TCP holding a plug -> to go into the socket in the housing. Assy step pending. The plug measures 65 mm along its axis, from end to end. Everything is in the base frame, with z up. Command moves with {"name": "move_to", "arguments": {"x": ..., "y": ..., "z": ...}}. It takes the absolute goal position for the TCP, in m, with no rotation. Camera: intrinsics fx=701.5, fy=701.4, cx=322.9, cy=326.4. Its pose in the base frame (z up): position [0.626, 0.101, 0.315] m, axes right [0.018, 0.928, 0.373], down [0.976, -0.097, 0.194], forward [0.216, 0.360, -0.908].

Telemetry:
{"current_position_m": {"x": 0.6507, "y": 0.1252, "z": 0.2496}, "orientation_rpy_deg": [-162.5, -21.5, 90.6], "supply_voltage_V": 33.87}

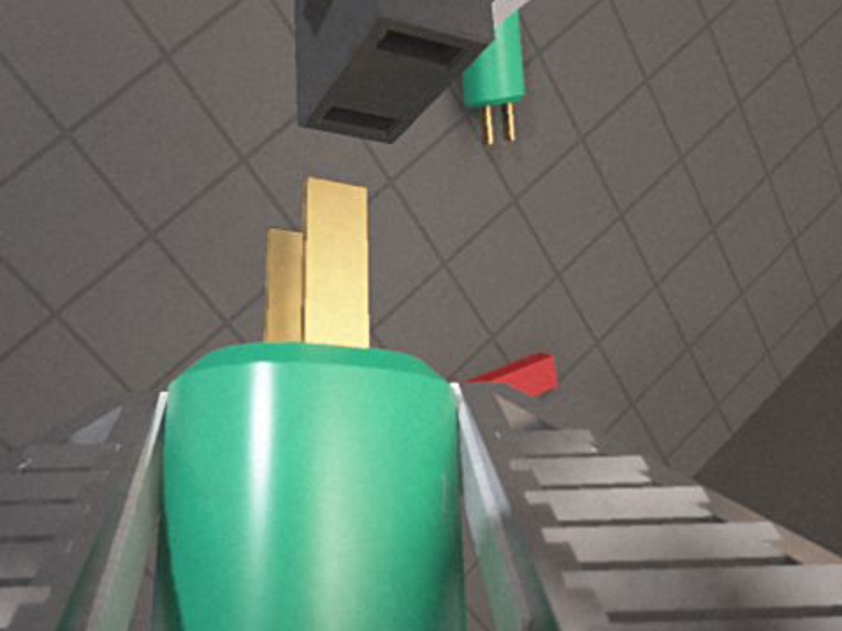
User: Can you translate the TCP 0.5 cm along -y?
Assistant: {"name": "move_to", "arguments": {"x": 0.6507, "y": 0.1202, "z": 0.2496}}
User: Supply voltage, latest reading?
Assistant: 33.87 V
